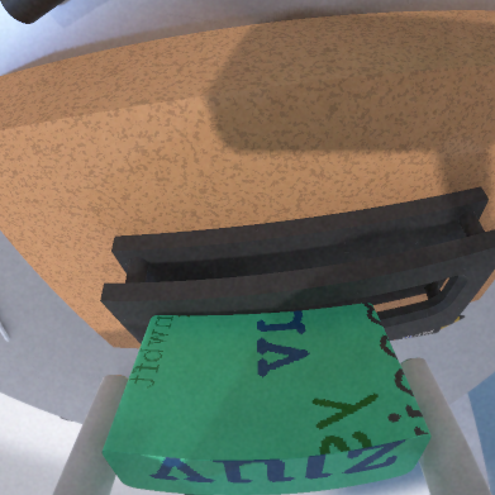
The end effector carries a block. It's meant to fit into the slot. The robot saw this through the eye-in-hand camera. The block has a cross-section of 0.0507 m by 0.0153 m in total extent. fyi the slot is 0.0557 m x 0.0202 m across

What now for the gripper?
Tilt the block's rear end 2.6° left and 26.0° farther from the camera, pivoting on its leading end. Turn it 3.3° counterclockwise, as seen from its rear end. Move the block 23.4 mm right and 10.5 mm farther from the camera. Then push it straight in.
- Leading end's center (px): (263, 337)
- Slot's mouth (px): (358, 317)
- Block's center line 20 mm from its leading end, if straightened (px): (268, 421)
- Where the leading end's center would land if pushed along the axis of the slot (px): (261, 319)
